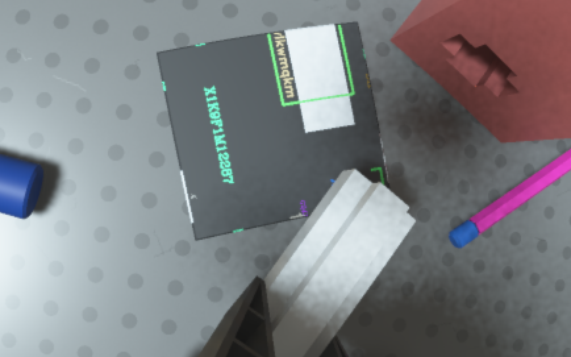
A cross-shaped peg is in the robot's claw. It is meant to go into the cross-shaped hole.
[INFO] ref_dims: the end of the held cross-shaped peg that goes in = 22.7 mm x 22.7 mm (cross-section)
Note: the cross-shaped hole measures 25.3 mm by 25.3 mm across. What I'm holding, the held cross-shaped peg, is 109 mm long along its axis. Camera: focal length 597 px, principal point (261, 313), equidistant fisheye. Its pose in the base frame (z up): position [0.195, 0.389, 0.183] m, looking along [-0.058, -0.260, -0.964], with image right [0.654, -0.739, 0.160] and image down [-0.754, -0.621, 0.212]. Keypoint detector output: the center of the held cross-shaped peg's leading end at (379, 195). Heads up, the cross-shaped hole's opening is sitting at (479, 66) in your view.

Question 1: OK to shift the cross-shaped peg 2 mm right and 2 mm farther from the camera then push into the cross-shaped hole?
No. Tilt the cross-shaped peg's tail end 2° farther from the camera, pivoting on its tip. Then make that move, and guide it straight in.
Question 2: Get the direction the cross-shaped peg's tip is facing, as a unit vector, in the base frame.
[1.00, 0.08, -0.04]
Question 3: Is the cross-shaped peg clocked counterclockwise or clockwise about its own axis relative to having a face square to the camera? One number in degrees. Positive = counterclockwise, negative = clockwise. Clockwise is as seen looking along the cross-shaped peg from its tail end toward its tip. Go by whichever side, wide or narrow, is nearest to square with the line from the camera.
-17
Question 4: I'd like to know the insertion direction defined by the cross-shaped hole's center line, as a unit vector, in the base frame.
[1.00, 0.08, 0.00]
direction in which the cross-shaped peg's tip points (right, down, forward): [0.59, -0.81, -0.04]
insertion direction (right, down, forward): [0.59, -0.80, -0.08]
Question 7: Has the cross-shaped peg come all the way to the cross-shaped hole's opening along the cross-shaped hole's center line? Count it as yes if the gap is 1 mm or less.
no
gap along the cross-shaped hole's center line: 52 mm
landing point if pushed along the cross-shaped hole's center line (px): (476, 61)
